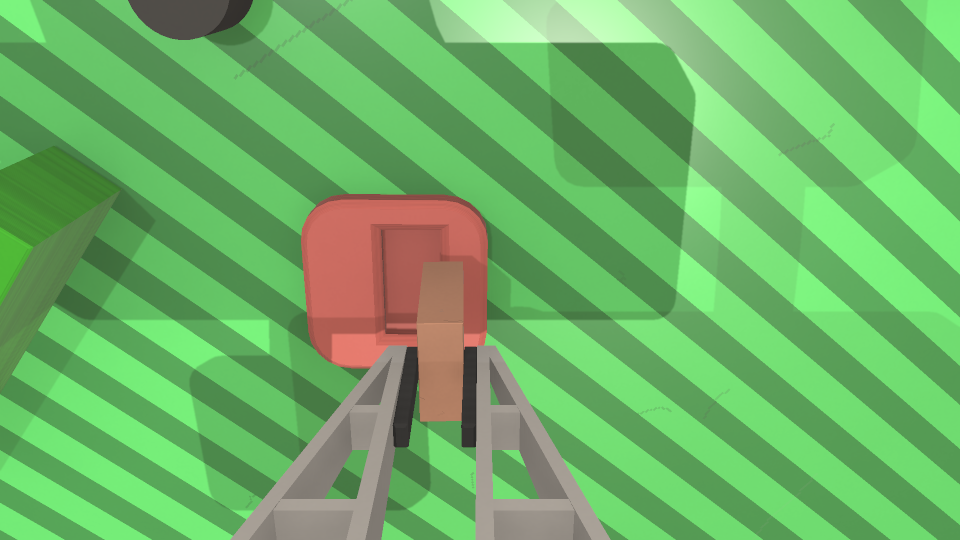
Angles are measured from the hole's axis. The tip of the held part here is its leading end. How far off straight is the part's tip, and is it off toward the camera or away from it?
2°, toward the camera
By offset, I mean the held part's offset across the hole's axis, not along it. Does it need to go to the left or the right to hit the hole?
left
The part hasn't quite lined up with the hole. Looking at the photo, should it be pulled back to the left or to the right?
It should be pulled back to the left.
